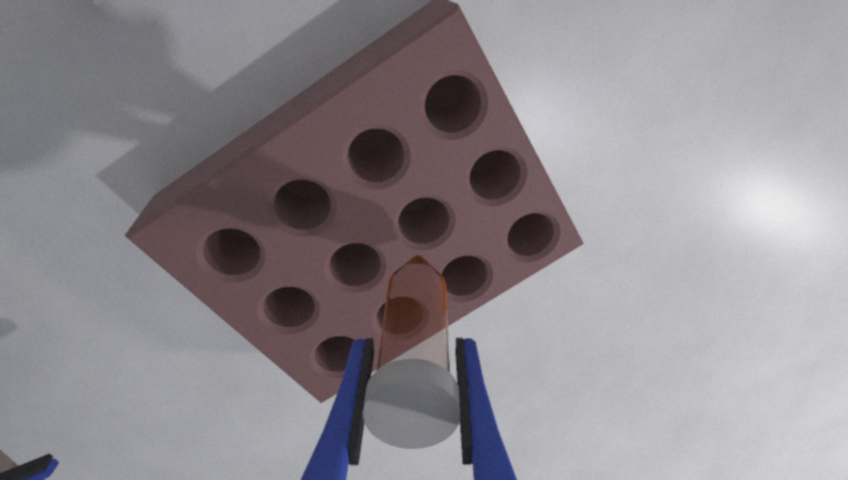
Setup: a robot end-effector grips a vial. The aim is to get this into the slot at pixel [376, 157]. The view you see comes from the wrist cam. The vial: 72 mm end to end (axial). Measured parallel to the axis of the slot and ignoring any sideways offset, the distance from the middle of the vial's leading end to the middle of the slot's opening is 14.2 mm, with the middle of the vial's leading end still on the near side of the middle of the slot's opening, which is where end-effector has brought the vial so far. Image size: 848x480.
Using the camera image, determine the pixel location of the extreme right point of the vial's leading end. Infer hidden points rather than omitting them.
[424, 259]
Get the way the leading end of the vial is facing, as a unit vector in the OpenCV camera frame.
[-0.01, -0.48, 0.88]
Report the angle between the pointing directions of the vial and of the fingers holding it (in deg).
0°
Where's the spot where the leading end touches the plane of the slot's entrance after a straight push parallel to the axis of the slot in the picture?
[412, 242]
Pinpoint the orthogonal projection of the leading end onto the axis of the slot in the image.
[380, 172]
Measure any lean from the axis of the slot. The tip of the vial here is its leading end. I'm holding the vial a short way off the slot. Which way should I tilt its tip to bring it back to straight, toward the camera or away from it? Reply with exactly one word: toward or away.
toward
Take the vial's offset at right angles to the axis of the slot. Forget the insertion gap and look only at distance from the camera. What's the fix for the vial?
Move it toward the camera.
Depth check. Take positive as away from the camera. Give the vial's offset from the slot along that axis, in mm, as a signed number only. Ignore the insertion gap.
+37.4
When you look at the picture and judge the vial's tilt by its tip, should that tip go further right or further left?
The tip should go further left.
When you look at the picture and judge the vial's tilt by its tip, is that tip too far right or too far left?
The tip is too far right.
